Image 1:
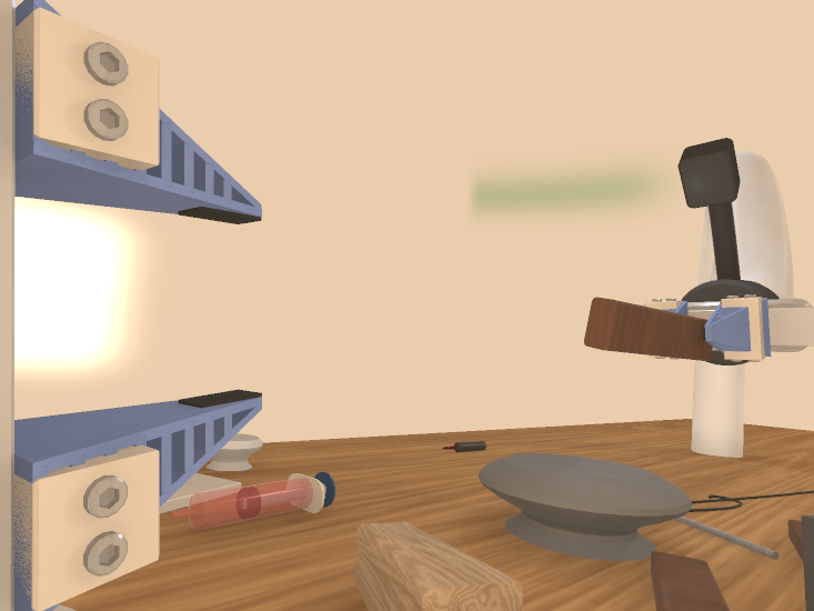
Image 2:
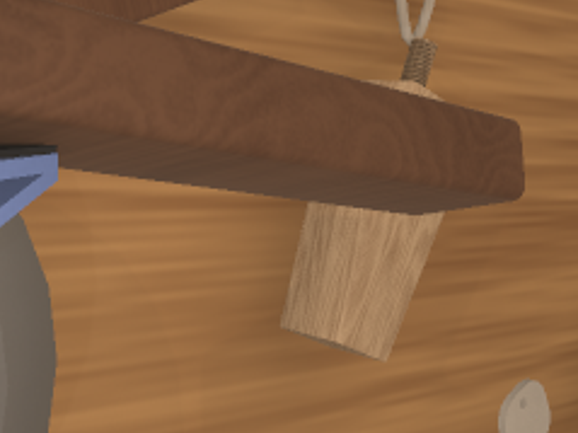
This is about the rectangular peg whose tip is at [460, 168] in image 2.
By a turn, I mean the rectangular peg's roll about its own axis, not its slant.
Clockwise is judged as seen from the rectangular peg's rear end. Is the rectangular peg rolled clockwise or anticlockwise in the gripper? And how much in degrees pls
12.0 degrees anticlockwise
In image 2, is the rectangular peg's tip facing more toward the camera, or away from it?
Away
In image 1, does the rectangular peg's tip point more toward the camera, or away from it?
Toward
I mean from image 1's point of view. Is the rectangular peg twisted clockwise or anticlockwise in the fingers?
Clockwise
